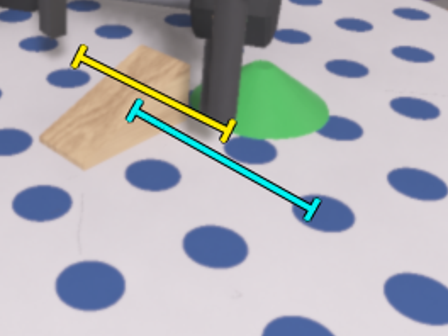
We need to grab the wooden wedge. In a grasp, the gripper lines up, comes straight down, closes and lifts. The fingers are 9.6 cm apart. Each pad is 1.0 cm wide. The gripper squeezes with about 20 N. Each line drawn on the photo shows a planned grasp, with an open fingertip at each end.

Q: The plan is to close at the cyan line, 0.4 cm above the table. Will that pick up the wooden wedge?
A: No
